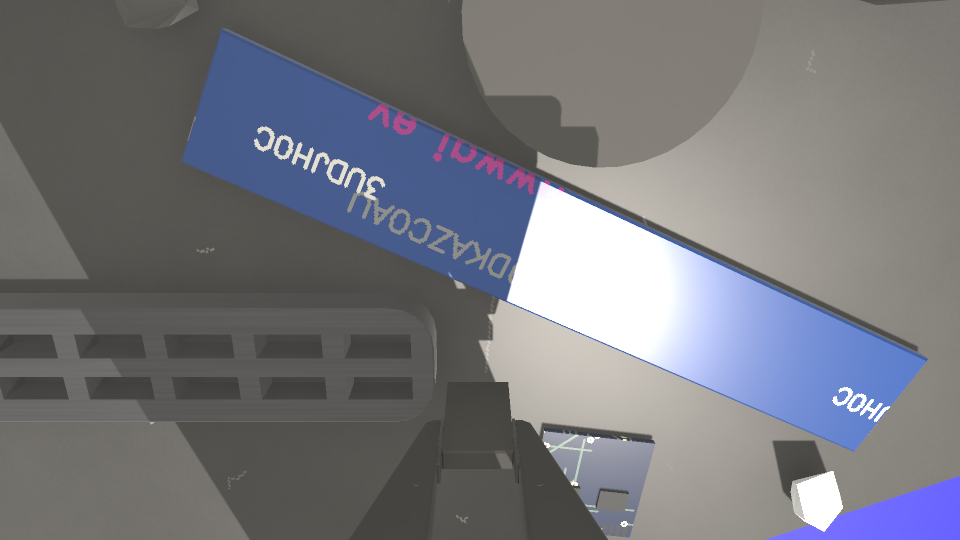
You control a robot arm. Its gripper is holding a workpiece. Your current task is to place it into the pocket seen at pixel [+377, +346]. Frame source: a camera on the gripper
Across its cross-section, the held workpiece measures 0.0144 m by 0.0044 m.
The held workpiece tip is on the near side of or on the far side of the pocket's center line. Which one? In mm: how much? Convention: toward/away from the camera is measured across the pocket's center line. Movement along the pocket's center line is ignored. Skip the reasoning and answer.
Far side, 3.6 mm

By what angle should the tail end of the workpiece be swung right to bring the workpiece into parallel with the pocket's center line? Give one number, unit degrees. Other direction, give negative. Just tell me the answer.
0

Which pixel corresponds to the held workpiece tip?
(477, 389)

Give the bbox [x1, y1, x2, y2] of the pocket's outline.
[342, 334, 411, 358]

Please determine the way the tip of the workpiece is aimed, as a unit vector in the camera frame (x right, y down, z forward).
[0.00, -0.35, 0.94]

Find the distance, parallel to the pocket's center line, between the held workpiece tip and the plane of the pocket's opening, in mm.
7.3 mm

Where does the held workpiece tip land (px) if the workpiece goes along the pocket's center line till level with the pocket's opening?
(477, 374)

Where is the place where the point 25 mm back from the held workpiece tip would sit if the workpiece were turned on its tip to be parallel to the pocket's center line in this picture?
(477, 453)

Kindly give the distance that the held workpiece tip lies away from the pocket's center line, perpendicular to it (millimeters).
25.9 mm
